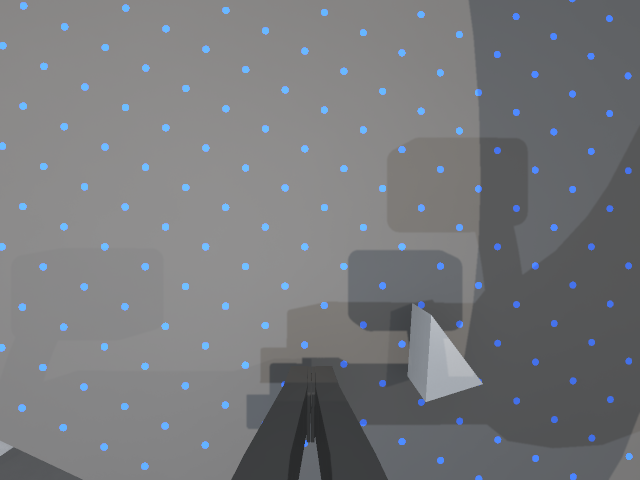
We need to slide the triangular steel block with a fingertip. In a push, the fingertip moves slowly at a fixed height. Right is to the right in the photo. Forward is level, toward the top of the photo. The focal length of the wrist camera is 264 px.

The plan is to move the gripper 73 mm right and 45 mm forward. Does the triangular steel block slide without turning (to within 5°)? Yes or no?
No
